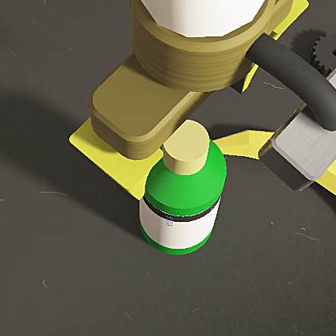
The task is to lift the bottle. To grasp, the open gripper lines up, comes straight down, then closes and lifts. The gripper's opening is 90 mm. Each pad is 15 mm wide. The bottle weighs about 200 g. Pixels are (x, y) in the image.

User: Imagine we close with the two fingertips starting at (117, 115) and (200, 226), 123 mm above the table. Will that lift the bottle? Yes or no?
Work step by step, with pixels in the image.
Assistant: Way in: clear.
The fingers overlap it by 17 mm from their tips.
They meet a corner or a slope.
That's too steep for friction to hold.
Answer: No
